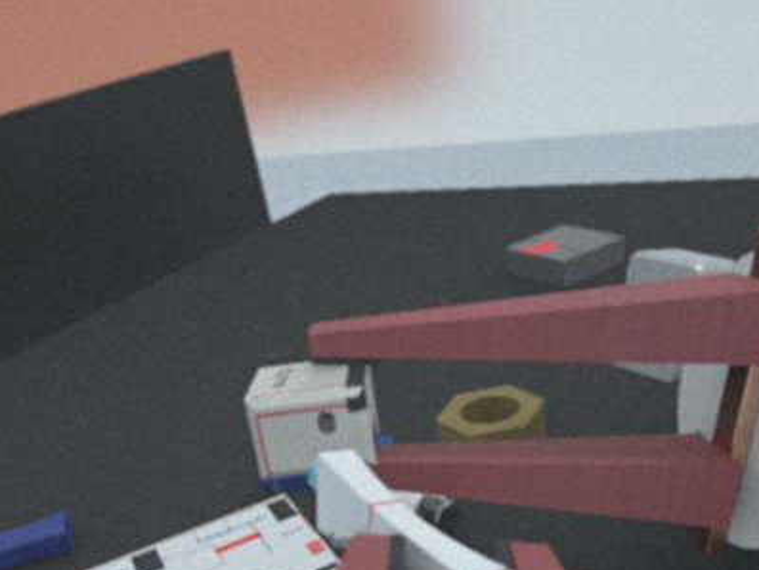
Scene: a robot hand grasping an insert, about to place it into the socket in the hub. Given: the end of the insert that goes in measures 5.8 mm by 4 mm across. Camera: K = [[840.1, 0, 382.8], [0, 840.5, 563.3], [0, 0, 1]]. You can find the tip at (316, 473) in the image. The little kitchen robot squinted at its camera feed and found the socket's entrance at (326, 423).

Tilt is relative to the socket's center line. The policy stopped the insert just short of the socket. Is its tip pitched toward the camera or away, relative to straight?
Its tip is pitched away from the camera.
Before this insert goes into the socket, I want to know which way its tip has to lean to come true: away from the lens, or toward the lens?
Toward the lens
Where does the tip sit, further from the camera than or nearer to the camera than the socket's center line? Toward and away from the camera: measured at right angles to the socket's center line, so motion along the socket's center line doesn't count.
further
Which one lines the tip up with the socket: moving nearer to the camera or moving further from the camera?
nearer
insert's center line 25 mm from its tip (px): (362, 514)
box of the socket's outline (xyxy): [317, 410, 336, 435]
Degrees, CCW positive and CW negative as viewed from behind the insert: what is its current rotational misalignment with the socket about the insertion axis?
-10.6°
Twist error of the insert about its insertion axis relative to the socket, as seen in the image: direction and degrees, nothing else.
clockwise 10.6°
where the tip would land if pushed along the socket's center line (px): (325, 432)
